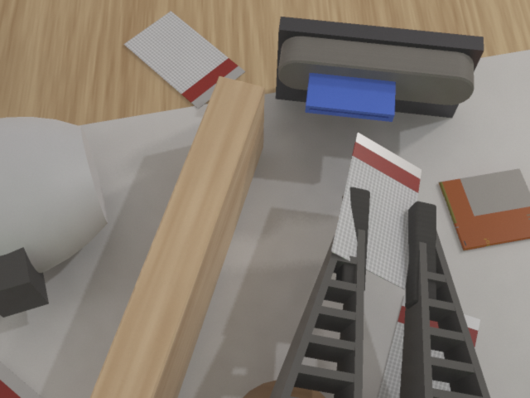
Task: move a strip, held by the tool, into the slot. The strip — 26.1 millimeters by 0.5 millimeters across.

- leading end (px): (389, 151)
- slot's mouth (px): (349, 113)
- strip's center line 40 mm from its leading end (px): (371, 253)
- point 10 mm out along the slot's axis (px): (347, 138)
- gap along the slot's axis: 12.4 mm
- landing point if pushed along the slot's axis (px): (391, 120)
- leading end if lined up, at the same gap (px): (346, 144)

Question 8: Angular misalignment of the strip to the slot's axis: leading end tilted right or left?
right

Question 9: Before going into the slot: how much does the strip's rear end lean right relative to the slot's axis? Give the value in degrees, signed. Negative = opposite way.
-6

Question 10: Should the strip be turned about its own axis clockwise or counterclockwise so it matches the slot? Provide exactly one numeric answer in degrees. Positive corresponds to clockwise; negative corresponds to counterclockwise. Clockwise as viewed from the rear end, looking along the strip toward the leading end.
-26

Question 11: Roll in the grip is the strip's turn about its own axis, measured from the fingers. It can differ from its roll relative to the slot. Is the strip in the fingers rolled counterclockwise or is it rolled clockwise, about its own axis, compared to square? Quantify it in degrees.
clockwise, 15 degrees

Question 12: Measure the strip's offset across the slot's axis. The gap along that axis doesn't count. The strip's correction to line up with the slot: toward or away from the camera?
Toward

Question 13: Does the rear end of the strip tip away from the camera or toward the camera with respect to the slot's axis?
toward

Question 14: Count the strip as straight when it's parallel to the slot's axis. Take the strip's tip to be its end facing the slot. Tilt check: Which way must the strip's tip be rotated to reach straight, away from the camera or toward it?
The tip must be rotated 9° toward the camera.
